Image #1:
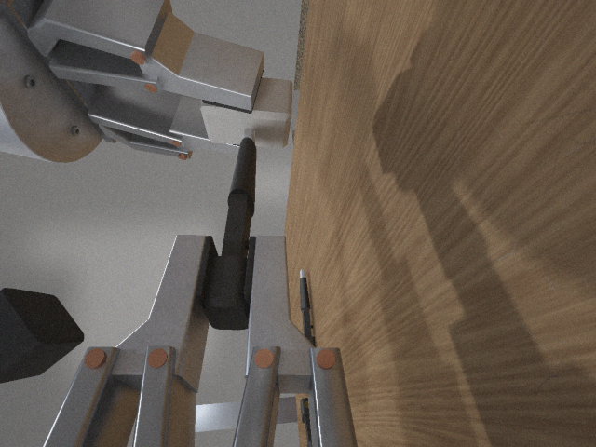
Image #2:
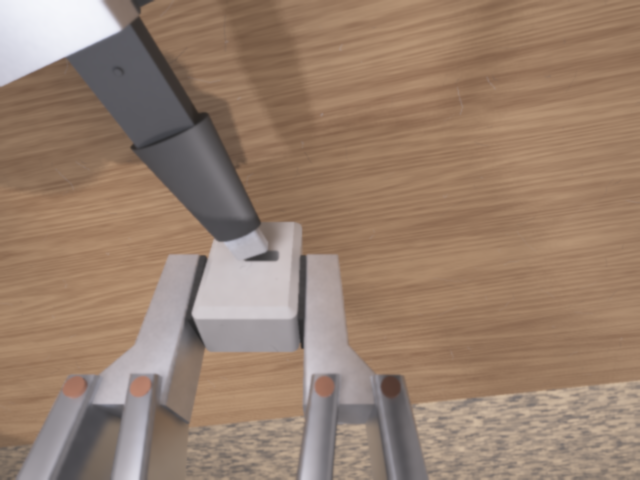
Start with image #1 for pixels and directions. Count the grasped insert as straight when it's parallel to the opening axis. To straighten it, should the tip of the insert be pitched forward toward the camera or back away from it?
The tip should be pitched forward toward the camera.
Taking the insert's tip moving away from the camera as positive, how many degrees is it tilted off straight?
20°
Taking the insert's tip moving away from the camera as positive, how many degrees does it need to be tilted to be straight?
-20°
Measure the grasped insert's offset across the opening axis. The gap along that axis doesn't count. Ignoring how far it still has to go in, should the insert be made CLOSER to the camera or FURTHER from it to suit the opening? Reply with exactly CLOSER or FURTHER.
FURTHER
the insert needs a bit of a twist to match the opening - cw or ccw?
cw
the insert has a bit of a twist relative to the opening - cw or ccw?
ccw
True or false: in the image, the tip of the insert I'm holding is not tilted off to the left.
True
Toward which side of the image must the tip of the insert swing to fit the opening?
Left
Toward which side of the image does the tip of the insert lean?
Right
